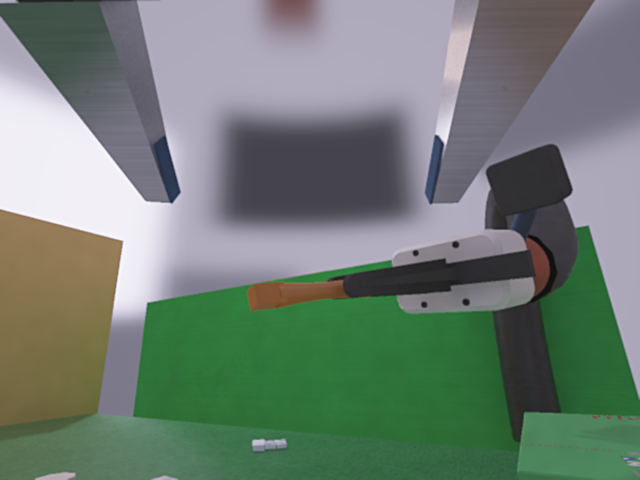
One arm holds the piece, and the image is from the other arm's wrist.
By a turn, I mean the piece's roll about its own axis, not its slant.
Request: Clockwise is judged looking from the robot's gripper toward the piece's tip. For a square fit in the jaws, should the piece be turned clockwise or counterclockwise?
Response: counterclockwise
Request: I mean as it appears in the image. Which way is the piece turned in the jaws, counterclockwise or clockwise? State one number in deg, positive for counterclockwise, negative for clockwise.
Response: 16
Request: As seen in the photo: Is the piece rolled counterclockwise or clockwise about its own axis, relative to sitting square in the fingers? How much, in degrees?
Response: counterclockwise, 16 degrees
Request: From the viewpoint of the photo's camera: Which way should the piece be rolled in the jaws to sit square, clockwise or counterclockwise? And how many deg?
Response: clockwise, 16 degrees
